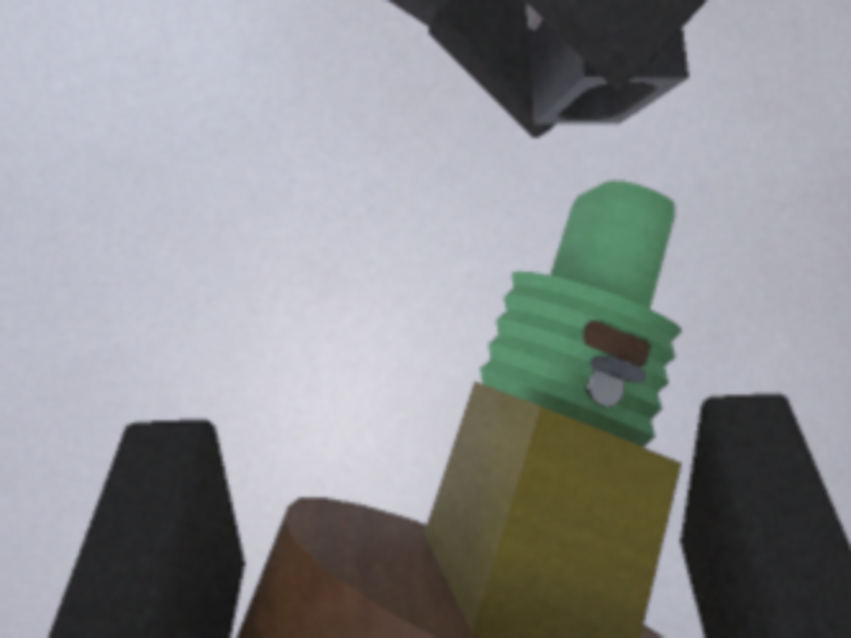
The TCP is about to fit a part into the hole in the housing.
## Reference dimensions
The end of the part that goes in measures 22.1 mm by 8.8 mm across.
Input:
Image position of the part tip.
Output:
[622, 201]

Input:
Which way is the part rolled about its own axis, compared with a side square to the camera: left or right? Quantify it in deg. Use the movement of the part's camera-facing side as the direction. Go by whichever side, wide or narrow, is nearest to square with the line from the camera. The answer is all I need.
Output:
right, 16 deg

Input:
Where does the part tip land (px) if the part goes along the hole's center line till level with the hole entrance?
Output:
[611, 86]

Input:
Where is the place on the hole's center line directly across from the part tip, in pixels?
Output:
[614, 209]

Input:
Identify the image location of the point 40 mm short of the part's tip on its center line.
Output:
[519, 553]

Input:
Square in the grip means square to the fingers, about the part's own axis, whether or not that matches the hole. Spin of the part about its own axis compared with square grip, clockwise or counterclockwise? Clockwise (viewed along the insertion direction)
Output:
clockwise

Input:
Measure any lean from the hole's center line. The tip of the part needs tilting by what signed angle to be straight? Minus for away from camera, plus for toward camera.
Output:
+8°

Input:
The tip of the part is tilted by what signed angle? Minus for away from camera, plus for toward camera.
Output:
-8°

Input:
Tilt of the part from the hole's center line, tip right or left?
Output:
right

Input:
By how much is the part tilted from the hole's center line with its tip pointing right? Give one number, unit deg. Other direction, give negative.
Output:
21

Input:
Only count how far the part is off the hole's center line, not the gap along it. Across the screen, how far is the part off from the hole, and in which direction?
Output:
1 mm to the right

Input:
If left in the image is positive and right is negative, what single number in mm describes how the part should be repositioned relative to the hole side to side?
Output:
+1 mm

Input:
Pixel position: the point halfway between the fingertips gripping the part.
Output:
[462, 484]

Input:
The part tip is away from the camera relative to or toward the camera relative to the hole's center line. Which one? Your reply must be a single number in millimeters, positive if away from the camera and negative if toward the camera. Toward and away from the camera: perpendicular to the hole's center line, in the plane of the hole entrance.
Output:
-9

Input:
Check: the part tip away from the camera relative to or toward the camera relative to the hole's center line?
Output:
toward
